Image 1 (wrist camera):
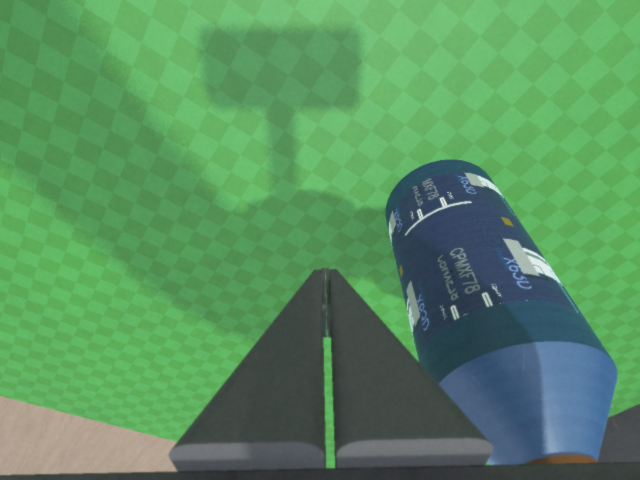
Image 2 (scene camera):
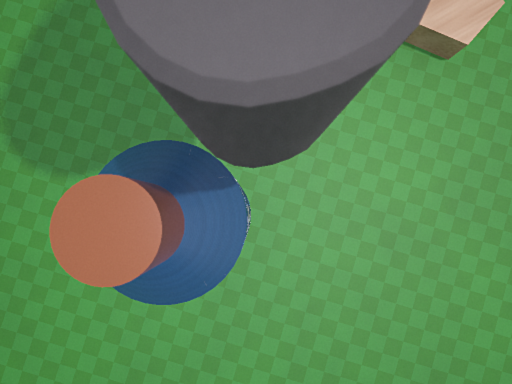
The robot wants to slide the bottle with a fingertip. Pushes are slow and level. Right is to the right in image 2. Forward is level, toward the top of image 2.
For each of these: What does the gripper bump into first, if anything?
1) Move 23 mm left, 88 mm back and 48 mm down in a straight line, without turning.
The bottle
